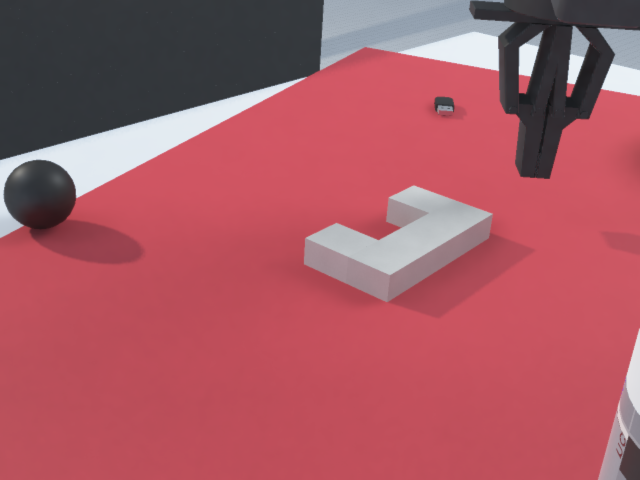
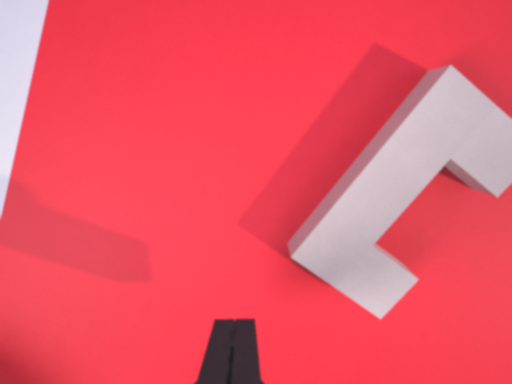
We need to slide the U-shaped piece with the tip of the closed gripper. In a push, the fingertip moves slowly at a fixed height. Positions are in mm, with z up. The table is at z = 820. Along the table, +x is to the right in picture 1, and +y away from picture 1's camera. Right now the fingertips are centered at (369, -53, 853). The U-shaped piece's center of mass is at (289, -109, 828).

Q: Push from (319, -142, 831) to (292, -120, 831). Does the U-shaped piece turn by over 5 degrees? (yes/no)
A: yes
